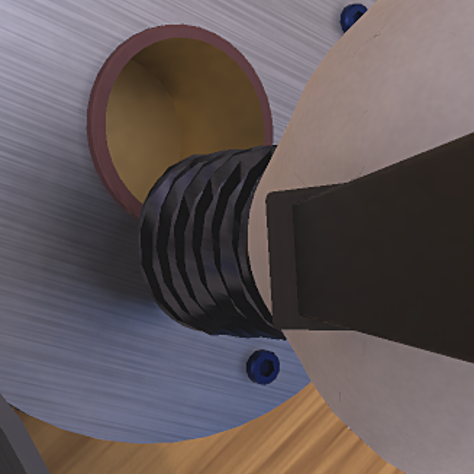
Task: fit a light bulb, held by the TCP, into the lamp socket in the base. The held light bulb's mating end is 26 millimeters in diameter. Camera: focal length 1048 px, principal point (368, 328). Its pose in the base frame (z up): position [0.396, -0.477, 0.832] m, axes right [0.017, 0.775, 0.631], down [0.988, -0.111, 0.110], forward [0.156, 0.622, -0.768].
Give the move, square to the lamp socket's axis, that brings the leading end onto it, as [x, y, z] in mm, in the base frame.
[-16.4, 1.7, 0.0]
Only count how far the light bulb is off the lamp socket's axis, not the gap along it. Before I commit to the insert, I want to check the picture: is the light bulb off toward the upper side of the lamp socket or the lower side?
It's off toward the lower side in the picture.
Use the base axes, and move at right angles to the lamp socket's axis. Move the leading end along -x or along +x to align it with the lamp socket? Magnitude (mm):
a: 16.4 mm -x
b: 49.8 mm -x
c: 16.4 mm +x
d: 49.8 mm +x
a
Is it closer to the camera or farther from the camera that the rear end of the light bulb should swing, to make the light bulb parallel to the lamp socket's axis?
Closer
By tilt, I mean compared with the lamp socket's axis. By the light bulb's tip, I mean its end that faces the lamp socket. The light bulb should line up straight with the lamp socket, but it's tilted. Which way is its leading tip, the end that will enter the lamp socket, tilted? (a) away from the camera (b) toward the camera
b
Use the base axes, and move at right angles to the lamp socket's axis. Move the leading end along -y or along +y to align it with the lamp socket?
+y
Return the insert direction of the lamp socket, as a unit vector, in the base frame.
[0.00, 0.00, -1.00]
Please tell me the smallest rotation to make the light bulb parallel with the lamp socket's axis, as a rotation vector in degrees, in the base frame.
[5, 4, 0]
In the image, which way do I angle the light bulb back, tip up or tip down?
Tip up
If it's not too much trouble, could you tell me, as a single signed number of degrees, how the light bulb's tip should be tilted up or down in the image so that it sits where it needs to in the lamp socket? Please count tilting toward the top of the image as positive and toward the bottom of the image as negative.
+4°
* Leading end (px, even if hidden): (209, 245)
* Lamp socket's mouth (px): (189, 130)
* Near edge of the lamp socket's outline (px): (105, 125)
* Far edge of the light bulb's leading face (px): (273, 243)
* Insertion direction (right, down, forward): [-0.63, -0.11, 0.77]
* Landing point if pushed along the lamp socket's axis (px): (183, 242)
